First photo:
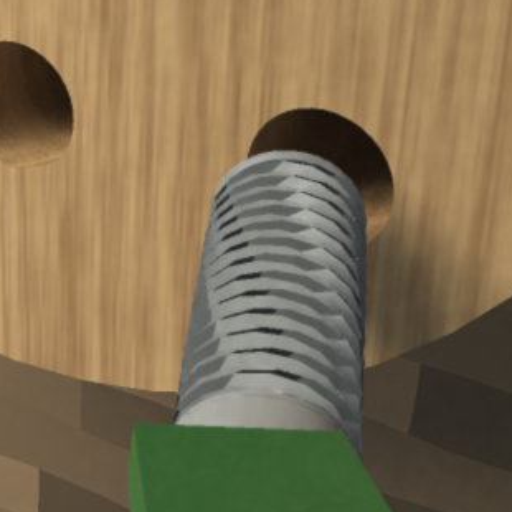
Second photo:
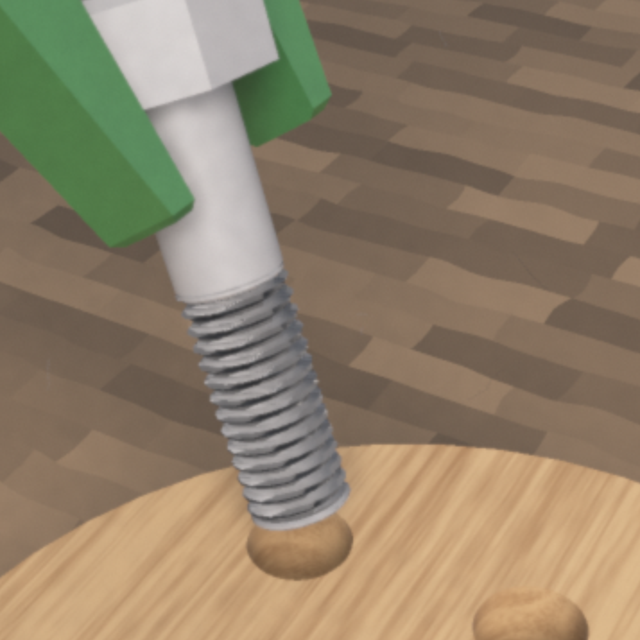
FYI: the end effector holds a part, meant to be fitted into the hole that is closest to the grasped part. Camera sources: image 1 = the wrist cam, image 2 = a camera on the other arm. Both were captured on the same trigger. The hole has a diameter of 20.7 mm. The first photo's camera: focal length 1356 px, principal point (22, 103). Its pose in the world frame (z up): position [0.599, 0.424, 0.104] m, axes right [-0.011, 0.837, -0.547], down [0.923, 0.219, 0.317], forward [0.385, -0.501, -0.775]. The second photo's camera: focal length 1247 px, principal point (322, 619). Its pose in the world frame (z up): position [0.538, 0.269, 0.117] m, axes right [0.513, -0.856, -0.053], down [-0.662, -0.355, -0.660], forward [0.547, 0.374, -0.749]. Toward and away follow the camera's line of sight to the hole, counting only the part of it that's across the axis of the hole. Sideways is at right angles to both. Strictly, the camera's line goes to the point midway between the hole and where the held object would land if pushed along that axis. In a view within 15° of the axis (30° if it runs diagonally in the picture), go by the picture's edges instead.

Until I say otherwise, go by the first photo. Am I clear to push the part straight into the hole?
Not yet. Tilt the part's tail end 21.6 degrees up in the image and 4.6 degrees farther from the camera, pivoting on its leading end. Move the part 1.0 mm closer to the camera. Then push it straight in.
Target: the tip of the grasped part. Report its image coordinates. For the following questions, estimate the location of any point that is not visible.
(288, 211)
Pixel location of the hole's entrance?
(318, 181)
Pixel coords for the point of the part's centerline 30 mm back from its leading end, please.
(272, 367)
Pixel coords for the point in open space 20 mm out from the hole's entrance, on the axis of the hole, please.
(256, 240)
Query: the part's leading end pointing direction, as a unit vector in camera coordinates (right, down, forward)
[0.22, -0.51, 0.83]
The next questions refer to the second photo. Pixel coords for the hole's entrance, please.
(299, 541)
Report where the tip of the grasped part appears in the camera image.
(301, 506)
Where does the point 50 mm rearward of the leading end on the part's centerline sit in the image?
(220, 247)
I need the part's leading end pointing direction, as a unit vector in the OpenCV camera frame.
[0.27, 0.83, 0.48]
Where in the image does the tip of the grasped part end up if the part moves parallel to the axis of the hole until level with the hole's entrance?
(304, 539)
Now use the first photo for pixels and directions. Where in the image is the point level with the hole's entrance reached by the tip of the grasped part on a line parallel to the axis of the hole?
(313, 186)
